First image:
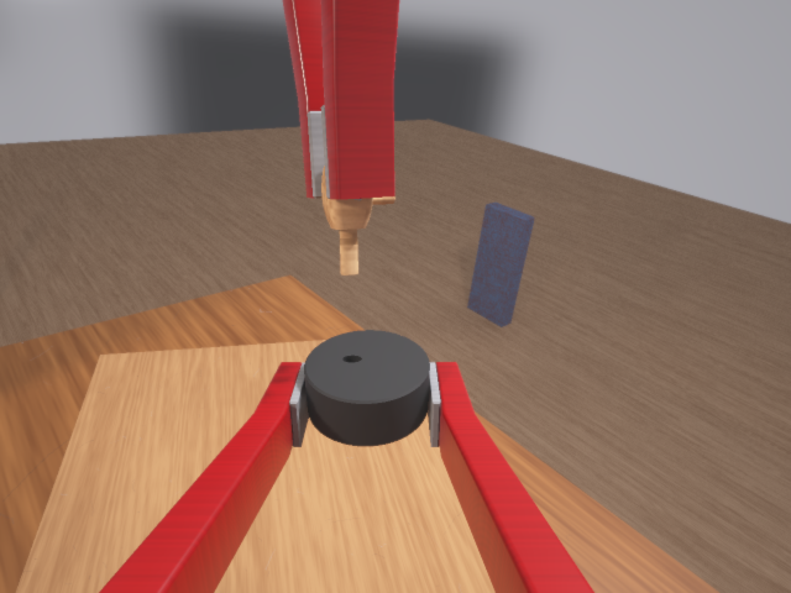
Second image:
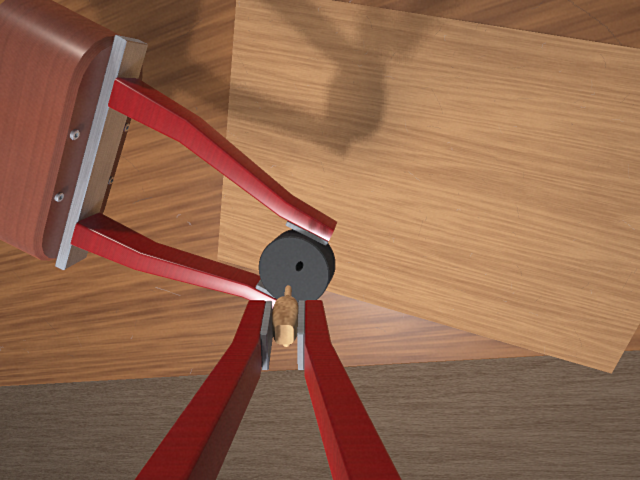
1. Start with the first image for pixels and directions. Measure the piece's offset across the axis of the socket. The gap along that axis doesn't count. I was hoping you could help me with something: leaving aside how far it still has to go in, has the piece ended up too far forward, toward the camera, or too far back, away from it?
back

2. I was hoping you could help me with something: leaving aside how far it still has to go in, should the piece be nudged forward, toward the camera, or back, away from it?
forward

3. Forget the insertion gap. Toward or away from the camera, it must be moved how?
Toward the camera

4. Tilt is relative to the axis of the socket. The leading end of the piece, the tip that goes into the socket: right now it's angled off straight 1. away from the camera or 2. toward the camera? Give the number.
2

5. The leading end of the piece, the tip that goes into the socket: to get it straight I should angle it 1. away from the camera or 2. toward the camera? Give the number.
1

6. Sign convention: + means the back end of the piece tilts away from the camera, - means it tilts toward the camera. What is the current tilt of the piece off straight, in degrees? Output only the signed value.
+16
